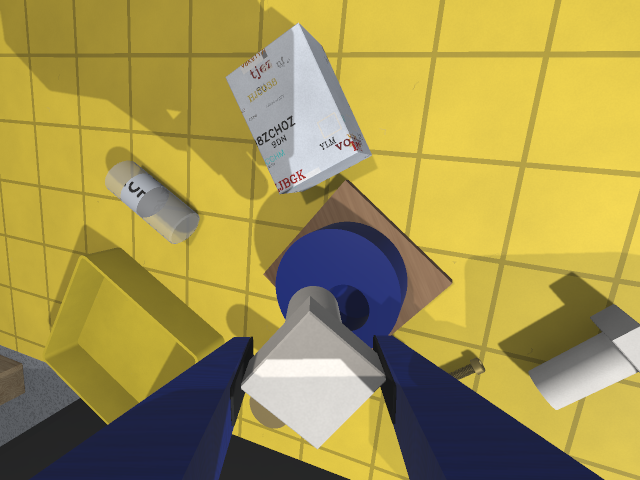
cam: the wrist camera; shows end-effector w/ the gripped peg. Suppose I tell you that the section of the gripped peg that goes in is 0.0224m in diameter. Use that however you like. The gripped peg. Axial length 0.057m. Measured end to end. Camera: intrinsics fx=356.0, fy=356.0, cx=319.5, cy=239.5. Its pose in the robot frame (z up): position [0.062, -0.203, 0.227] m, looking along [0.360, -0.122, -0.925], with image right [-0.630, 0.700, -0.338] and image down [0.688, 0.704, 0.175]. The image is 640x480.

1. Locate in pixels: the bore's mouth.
(345, 308)

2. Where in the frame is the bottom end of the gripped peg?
(313, 310)

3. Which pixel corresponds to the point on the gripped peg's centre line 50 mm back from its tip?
(313, 369)

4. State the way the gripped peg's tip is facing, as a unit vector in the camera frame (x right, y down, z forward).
[-0.02, -0.16, 0.99]

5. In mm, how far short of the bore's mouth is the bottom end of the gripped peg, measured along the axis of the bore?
48.5 mm

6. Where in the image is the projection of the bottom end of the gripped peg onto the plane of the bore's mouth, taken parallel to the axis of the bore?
(343, 279)

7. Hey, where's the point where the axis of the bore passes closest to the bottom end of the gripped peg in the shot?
(315, 346)

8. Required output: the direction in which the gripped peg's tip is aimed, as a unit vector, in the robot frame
[0.26, -0.25, -0.93]

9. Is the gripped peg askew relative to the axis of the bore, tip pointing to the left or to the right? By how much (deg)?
Left, 21 degrees

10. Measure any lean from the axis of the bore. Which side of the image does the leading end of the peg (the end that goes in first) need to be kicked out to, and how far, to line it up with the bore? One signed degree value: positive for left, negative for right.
-21°

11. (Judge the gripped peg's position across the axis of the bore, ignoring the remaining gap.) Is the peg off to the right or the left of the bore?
It's off to the left.

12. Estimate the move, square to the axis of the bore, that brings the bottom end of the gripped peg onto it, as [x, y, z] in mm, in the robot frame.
[11.6, 12.1, 0.0]

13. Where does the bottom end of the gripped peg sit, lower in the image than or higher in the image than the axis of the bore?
Higher

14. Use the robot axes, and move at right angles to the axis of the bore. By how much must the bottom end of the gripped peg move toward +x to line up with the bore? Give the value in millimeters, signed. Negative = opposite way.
+11.6
